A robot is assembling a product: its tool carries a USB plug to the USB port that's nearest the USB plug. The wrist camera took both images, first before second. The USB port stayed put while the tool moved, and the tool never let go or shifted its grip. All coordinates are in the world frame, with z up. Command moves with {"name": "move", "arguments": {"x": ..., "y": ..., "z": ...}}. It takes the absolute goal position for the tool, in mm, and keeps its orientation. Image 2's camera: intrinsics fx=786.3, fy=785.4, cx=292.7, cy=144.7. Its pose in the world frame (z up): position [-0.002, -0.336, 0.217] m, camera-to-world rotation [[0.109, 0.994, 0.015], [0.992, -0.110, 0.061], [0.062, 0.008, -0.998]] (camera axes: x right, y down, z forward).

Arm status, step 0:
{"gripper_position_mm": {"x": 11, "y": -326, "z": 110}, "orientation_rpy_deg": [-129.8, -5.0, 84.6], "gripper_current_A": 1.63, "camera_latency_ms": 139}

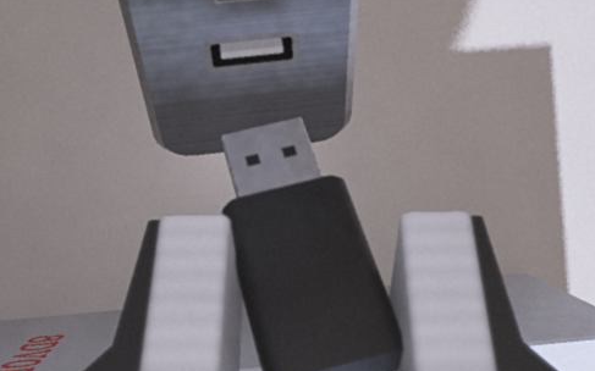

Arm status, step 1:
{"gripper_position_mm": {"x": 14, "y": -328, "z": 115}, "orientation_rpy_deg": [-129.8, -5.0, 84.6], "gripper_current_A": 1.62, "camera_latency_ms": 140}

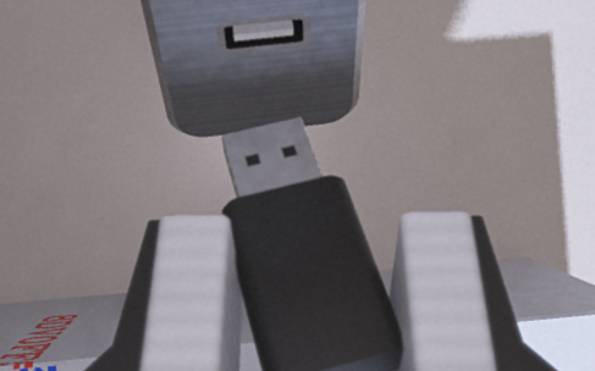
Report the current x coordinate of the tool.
14
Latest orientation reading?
[-129.8, -5.0, 84.6]
